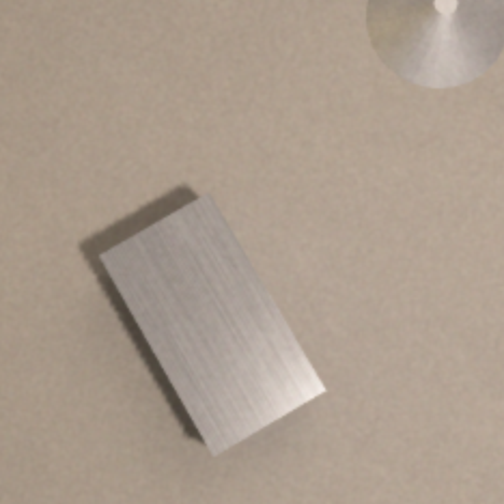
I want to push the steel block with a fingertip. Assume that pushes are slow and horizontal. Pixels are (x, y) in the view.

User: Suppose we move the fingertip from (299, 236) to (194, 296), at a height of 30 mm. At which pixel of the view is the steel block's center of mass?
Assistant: (212, 324)

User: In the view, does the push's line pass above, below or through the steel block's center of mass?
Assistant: Above it

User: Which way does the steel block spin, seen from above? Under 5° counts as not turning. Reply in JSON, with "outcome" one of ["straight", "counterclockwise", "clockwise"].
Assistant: {"outcome": "counterclockwise"}
